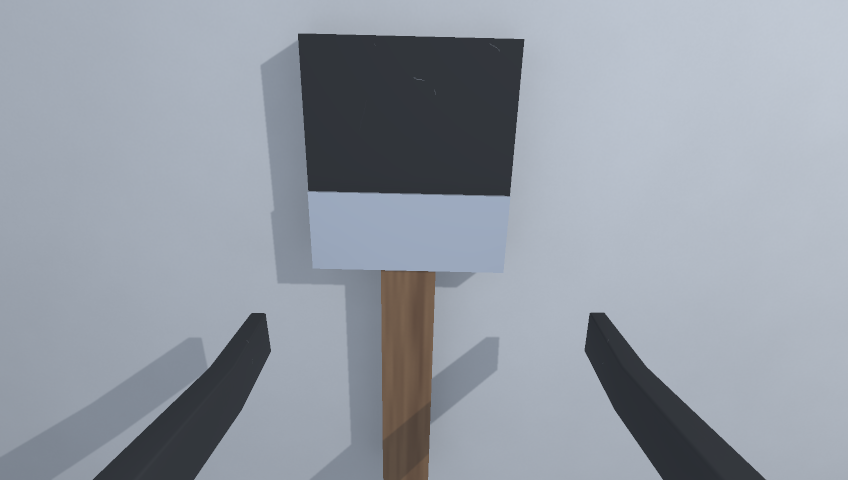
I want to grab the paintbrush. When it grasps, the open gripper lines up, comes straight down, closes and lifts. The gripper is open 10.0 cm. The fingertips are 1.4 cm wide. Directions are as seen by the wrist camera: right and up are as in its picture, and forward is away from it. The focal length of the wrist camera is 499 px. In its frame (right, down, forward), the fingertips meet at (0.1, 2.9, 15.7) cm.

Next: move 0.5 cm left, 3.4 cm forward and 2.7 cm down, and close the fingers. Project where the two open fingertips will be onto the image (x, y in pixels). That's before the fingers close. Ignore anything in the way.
(283, 386) and (545, 386)

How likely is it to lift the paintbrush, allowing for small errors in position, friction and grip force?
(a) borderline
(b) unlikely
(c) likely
c

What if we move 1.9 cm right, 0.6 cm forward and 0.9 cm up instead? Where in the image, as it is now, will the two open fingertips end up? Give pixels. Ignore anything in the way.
(333, 302) and (639, 301)

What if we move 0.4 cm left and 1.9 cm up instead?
(254, 271) and (572, 270)

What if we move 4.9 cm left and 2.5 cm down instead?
(113, 413) and (431, 412)

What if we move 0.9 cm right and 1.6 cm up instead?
(295, 282) and (614, 282)

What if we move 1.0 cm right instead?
(298, 332) and (617, 332)
